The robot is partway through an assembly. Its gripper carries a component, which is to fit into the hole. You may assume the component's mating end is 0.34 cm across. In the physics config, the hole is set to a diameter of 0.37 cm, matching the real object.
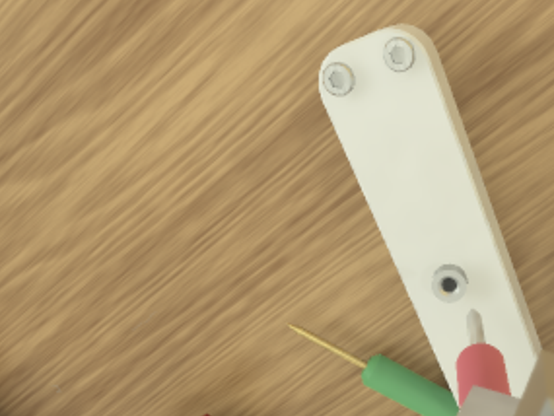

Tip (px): (472, 308)
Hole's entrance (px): (449, 286)
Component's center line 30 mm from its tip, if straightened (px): (467, 374)
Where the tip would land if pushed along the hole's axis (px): (474, 283)
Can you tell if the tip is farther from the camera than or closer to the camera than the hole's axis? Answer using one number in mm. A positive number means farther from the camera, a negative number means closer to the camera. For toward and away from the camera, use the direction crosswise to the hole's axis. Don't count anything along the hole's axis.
-1.5
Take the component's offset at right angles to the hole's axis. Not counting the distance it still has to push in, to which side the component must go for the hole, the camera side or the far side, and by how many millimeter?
To the far side, 1.5 mm.
